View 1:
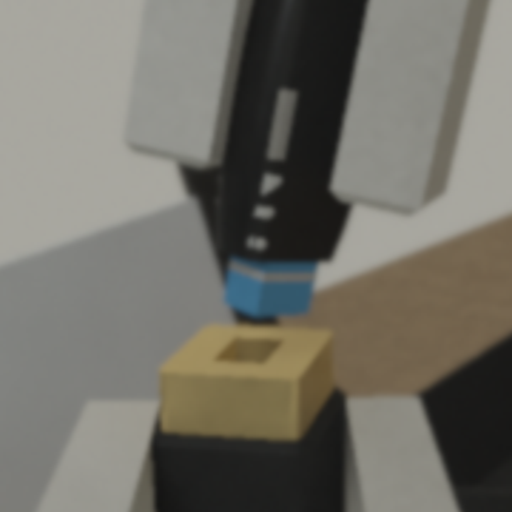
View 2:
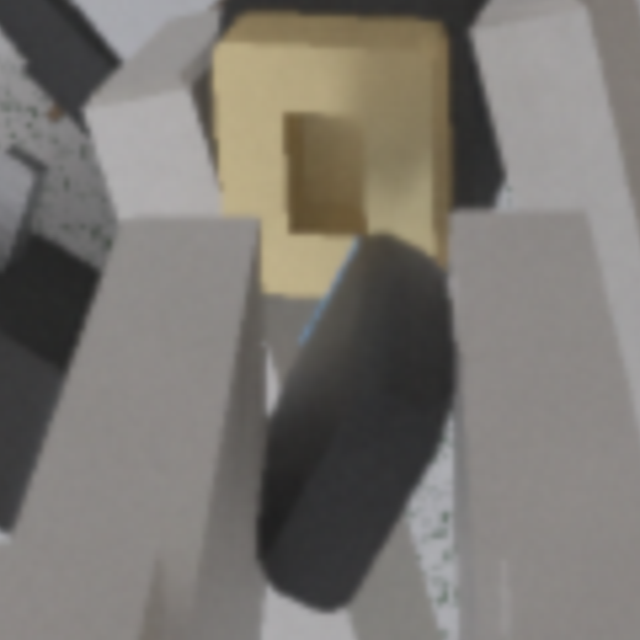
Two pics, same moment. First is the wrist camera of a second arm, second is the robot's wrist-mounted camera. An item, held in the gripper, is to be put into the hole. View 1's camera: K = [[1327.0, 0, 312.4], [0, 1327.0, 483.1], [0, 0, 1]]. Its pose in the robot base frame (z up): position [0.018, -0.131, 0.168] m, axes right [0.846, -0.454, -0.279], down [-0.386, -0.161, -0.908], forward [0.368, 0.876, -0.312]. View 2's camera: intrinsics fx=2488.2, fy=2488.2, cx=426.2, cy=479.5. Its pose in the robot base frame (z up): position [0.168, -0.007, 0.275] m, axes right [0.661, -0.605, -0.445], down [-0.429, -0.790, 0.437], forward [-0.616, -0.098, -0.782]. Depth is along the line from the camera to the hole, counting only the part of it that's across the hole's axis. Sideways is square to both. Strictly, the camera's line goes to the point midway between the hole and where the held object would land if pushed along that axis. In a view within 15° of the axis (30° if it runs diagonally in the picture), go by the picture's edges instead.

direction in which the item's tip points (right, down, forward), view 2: [-0.01, -0.39, 0.92]
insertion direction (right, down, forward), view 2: [0.19, -0.47, 0.86]
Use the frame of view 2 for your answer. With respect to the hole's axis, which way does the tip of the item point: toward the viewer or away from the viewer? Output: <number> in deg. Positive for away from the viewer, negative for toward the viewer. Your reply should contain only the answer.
11
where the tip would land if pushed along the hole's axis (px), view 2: [379, 262]
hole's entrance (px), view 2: [325, 175]
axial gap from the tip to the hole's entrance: 6.2 mm
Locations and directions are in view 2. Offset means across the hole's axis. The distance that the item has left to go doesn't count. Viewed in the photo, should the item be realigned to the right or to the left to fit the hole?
Left
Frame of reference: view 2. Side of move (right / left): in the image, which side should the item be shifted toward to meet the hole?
Left
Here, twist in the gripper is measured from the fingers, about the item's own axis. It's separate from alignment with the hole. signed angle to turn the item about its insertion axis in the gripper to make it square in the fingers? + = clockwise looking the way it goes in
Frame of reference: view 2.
-29°
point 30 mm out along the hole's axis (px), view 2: [208, 369]
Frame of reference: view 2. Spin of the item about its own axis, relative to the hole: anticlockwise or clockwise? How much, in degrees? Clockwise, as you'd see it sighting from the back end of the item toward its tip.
clockwise, 29 degrees
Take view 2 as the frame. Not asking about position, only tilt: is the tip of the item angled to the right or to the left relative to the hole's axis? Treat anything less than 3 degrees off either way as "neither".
left
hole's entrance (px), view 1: [249, 350]
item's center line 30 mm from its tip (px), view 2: [353, 475]
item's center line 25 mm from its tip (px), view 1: [317, 48]
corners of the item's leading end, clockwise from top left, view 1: [222, 303], [275, 302], [308, 314], [255, 317]
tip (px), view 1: [266, 309]
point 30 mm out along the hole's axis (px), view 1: [239, 51]
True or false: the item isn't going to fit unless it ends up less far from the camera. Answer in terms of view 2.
True
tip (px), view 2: [360, 300]
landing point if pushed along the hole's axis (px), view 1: [267, 369]
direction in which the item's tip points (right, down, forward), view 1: [-0.20, 0.93, 0.32]
